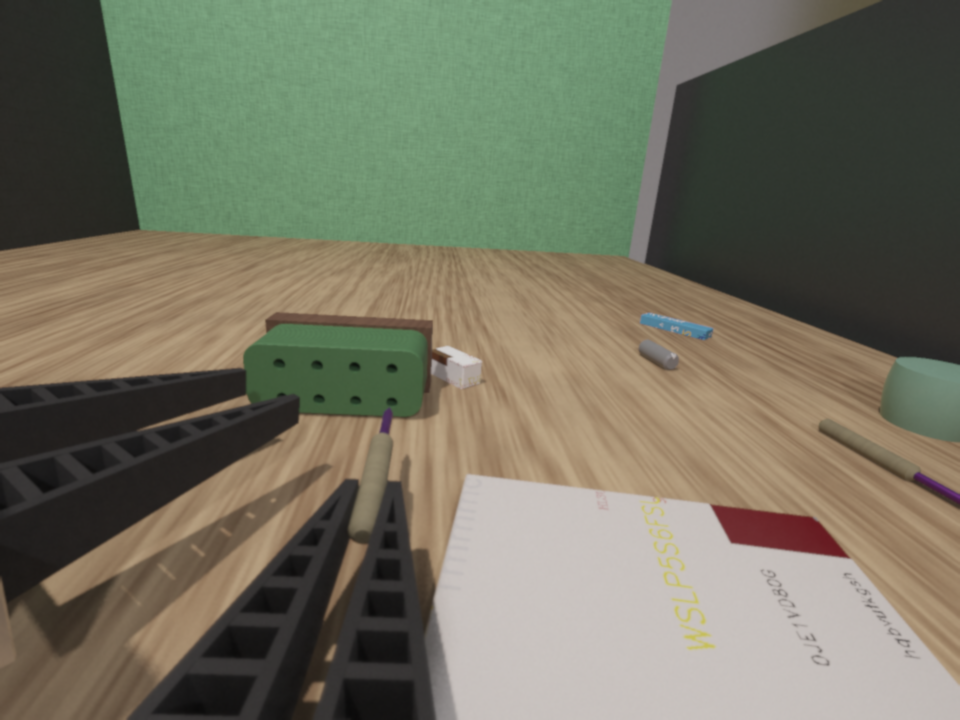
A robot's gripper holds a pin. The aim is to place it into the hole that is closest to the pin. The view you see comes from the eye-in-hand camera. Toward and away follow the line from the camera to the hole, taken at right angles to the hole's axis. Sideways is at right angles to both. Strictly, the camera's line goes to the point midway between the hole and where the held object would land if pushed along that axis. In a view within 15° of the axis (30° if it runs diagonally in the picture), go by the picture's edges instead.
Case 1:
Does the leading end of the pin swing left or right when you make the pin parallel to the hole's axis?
Right

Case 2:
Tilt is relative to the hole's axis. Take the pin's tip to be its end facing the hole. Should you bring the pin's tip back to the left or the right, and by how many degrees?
The right, 3°

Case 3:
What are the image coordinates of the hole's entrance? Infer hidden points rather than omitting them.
(391, 369)

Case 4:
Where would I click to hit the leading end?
(389, 407)

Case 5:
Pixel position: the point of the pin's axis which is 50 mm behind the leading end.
(376, 470)

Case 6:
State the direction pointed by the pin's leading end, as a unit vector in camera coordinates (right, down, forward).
[-0.09, -0.34, 0.94]

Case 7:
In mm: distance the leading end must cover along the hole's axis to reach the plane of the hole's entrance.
42 mm

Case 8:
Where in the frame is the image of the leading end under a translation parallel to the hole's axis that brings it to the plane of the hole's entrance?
(400, 373)

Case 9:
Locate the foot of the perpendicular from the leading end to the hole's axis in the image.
(378, 403)

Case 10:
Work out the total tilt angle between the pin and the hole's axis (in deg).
3°
